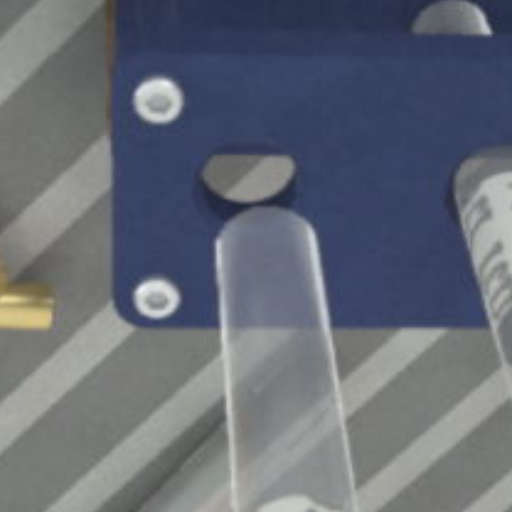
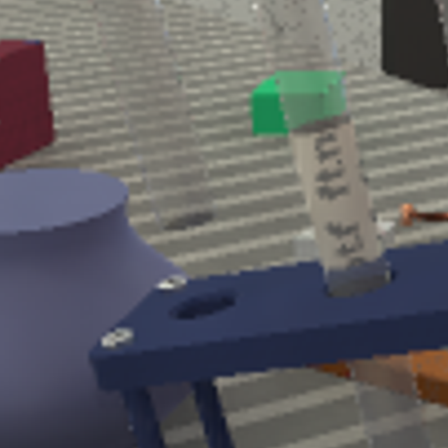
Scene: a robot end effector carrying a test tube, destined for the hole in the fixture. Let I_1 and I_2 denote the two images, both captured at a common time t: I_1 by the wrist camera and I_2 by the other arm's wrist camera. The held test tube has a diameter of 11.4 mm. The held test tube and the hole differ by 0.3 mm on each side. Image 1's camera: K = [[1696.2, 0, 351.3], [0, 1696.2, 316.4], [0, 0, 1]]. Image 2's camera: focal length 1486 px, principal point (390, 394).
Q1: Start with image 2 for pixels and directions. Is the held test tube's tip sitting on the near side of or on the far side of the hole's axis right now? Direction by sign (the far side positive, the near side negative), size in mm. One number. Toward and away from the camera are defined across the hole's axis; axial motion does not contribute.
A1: 1.6
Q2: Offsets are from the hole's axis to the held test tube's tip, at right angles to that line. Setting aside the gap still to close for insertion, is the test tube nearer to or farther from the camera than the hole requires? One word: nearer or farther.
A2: farther
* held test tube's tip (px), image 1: (266, 245)
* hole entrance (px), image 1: (250, 189)
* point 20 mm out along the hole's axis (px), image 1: (260, 282)
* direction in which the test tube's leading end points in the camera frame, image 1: [-0.10, -0.58, 0.81]
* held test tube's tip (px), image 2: (189, 221)
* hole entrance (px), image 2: (204, 305)
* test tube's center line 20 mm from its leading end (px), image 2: (158, 116)
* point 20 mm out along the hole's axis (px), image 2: (174, 203)
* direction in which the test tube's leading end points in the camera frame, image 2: [0.22, 0.90, 0.37]
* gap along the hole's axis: 15.6 mm
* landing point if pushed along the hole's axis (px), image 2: (212, 300)
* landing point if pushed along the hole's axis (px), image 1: (258, 173)
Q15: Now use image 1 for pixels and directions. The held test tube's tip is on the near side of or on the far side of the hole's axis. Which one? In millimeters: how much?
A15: 2.0 mm to the near side
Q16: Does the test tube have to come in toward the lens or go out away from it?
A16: out
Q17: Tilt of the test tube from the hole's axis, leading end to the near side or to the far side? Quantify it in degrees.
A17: 0.0 deg
